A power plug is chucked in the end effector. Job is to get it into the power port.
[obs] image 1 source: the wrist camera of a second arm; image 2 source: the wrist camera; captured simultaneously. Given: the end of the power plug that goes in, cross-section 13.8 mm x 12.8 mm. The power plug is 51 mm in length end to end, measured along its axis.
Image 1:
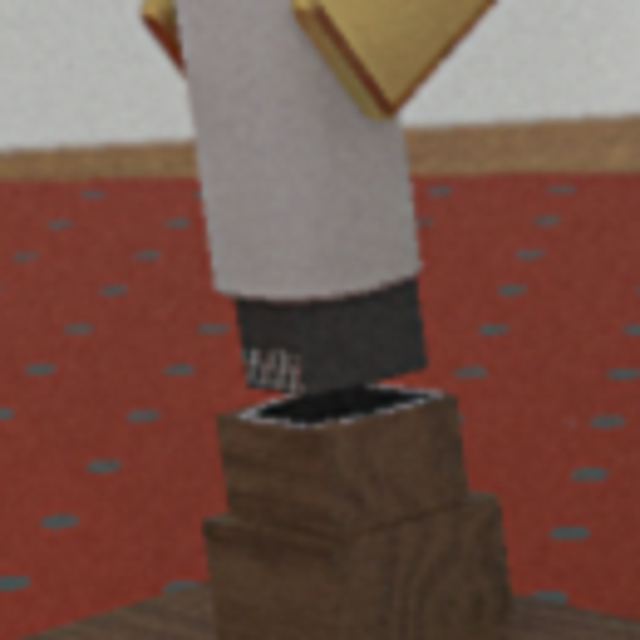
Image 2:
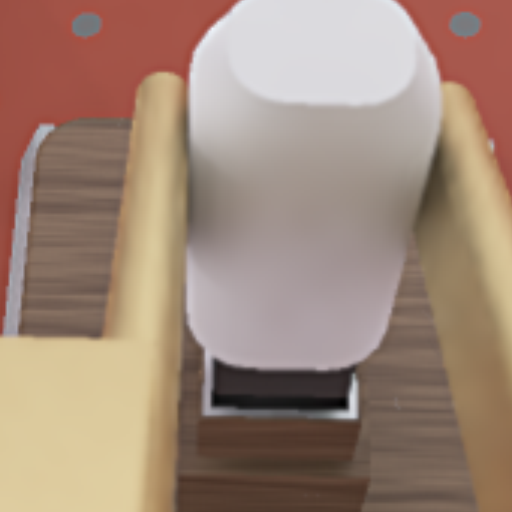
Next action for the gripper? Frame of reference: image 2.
It's lined up and straight, so guide it straight in.
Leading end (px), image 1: [330, 377]
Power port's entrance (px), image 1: [333, 404]
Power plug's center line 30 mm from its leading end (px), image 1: [288, 64]
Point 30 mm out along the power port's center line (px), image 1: [292, 92]
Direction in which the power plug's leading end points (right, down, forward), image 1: [0.15, 0.97, 0.19]
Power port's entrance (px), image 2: [280, 352]
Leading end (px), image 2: [281, 341]
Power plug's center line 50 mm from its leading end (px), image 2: [321, 50]
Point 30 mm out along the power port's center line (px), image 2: [300, 204]
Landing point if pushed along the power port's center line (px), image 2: [280, 352]
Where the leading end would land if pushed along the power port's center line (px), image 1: [333, 404]
